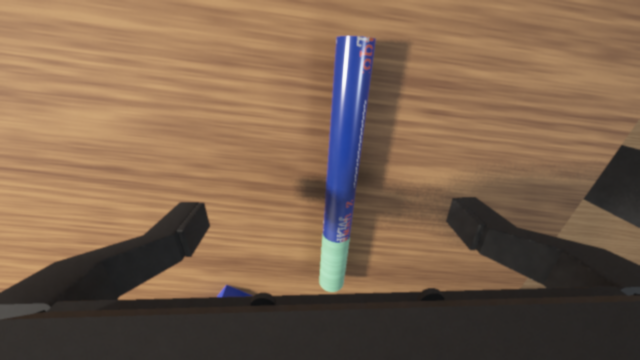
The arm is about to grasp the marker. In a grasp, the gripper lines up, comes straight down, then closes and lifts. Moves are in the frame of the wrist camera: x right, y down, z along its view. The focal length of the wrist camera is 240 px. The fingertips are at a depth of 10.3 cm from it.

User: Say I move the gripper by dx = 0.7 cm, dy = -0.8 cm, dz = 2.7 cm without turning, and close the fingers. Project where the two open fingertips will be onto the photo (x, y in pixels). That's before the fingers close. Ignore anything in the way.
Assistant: (245, 191) and (435, 188)

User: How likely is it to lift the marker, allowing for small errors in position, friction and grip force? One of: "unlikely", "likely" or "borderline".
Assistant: likely
